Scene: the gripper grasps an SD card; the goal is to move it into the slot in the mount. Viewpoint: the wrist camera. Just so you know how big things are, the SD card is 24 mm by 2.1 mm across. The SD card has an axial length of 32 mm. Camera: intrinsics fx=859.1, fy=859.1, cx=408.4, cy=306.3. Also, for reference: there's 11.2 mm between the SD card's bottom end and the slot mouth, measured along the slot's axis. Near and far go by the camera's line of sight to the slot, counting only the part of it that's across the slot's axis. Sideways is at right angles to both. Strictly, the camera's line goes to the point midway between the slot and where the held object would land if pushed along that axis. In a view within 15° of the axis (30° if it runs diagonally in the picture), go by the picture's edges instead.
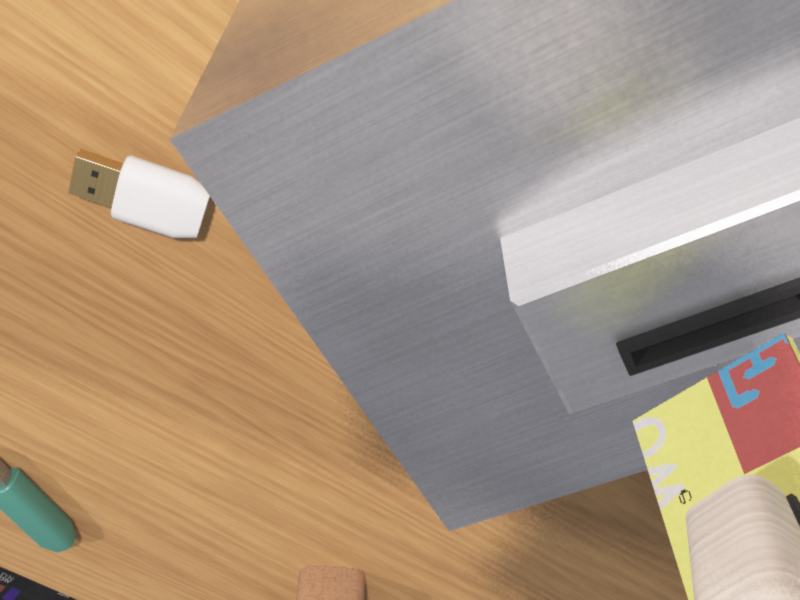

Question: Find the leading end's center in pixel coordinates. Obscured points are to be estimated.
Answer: x=707, y=380
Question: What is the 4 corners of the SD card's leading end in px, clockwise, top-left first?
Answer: x=632, y=419, x=783, y=331, x=791, y=337, x=641, y=423
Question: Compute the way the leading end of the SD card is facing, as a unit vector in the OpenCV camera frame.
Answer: [-0.11, -0.78, 0.61]
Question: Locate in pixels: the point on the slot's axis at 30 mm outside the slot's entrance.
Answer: x=791, y=491
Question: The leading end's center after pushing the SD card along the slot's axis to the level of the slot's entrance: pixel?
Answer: x=685, y=328
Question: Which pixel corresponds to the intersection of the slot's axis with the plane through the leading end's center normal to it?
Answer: x=741, y=383
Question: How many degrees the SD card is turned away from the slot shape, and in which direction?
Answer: 25° counterclockwise
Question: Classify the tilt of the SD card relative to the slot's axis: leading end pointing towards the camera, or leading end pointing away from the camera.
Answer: towards
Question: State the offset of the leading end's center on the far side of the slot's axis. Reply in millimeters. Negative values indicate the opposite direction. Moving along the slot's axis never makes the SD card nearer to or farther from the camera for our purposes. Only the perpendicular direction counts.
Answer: -2.5
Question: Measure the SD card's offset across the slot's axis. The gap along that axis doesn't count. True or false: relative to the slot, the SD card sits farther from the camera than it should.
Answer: False
